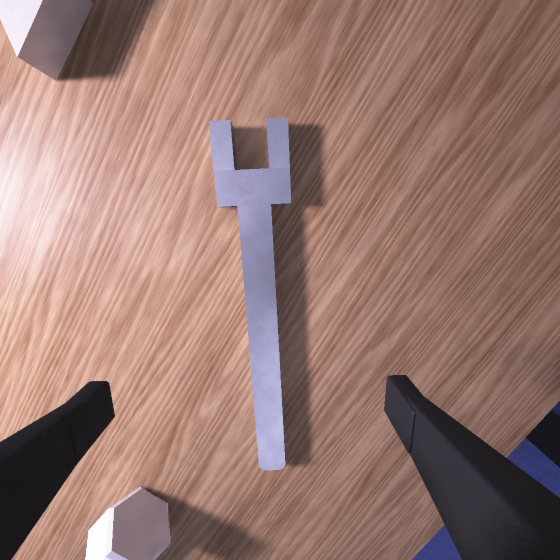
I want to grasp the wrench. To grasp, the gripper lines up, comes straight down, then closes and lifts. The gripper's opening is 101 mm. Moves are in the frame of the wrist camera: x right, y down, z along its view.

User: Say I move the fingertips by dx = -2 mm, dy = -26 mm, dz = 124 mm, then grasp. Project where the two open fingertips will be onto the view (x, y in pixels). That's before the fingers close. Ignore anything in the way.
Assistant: [202, 301] and [325, 299]

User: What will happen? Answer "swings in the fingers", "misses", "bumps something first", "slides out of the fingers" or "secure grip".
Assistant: secure grip

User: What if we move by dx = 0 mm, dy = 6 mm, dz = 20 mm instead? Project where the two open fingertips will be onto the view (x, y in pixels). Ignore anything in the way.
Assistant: [140, 393] and [367, 388]

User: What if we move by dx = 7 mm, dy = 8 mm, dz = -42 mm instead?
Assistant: [25, 521] and [492, 508]

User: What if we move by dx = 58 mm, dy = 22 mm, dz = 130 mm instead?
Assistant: [276, 357] and [394, 355]

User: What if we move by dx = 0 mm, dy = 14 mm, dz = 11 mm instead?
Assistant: [129, 422] and [374, 416]
